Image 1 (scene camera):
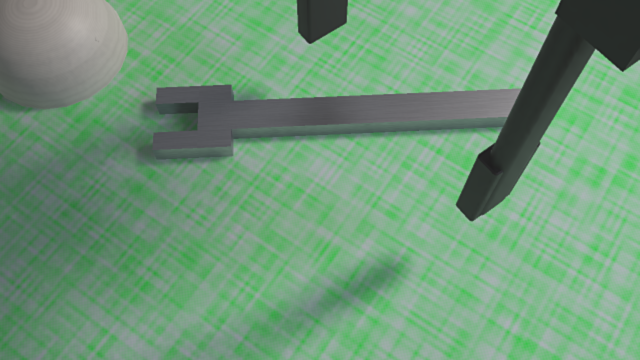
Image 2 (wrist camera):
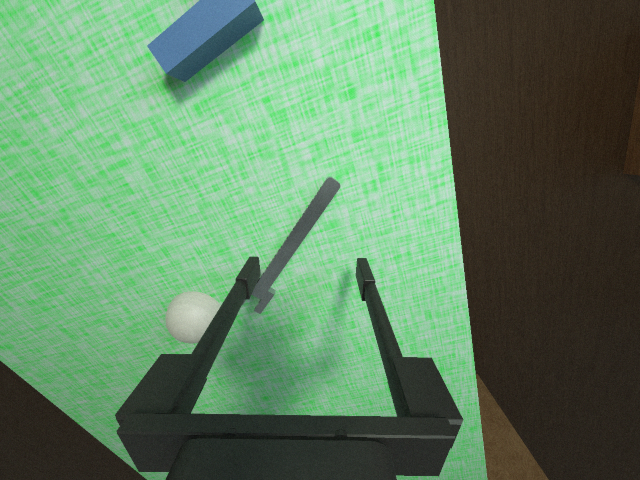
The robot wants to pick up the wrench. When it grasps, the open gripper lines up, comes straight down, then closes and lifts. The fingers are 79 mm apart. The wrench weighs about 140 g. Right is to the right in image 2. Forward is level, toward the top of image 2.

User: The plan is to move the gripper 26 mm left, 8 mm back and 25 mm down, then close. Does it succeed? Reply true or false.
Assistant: false

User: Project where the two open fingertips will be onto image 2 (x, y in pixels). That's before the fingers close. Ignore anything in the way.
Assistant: (239, 260) and (324, 261)
